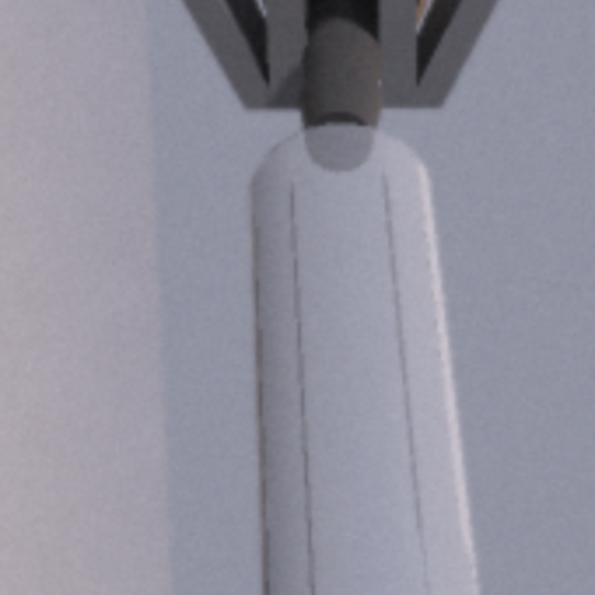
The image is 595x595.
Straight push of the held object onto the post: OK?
No. Swing the held object's tail end 4.1 degrees to the left and 12.4 degrees nearer to the camera, pivoting on its leading end. Then slide it straight on.
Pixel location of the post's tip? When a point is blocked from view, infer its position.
(339, 142)
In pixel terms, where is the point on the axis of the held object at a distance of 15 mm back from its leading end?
(354, 394)
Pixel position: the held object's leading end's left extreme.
(249, 192)
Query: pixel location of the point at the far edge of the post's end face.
(338, 172)
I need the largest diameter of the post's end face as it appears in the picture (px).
68
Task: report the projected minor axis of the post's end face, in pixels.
61
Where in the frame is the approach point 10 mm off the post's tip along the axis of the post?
(335, 229)
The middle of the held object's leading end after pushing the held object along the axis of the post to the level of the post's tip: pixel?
(340, 142)
